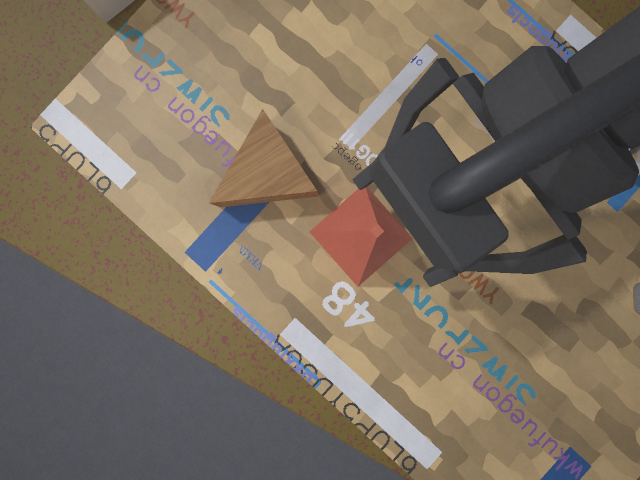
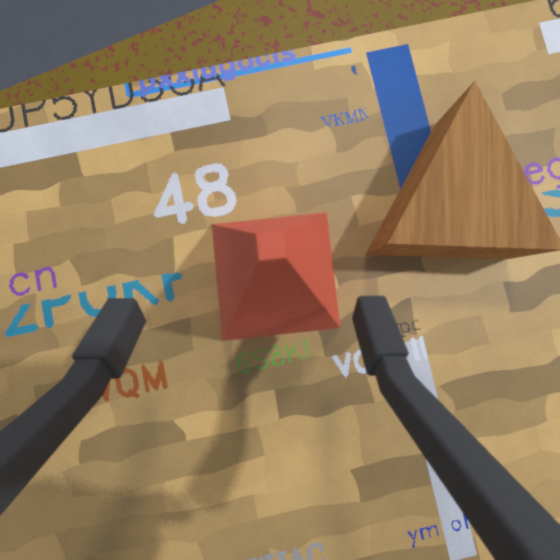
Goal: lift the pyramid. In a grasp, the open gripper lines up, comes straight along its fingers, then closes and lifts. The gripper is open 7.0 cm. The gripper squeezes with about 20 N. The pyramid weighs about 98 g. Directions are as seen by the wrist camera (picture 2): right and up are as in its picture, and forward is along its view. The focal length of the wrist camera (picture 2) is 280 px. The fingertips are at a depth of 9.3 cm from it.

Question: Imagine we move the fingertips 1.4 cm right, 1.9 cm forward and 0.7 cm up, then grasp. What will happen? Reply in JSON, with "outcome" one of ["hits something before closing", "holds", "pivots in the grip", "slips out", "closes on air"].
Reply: {"outcome": "holds"}

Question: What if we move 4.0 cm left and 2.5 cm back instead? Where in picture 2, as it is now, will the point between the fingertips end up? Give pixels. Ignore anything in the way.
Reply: [71, 319]
